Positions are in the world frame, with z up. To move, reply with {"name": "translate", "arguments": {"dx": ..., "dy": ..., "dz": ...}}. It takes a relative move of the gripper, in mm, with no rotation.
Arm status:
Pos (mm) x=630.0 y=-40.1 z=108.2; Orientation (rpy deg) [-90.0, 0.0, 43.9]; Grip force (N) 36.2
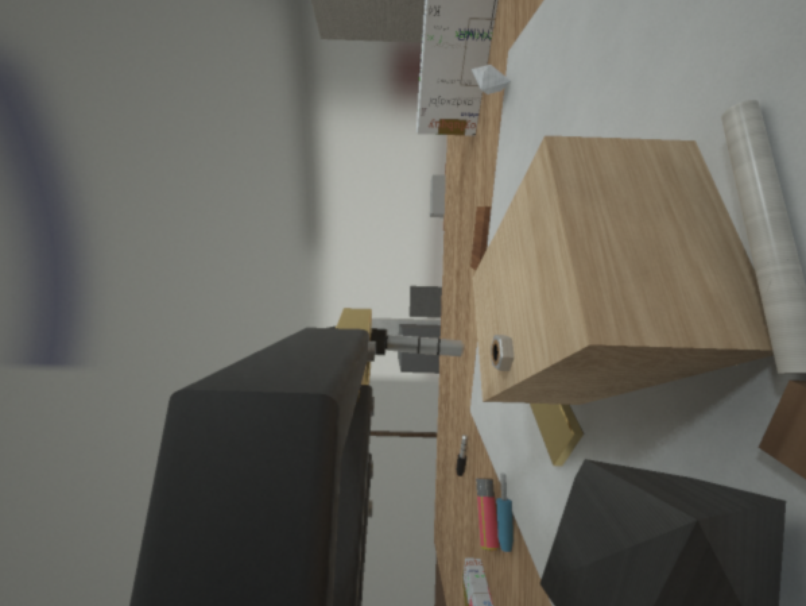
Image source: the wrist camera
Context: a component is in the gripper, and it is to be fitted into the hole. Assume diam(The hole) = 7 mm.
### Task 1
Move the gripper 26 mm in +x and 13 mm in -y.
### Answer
{"name": "translate", "arguments": {"dx": 26.0, "dy": -13.0, "dz": 0.0}}
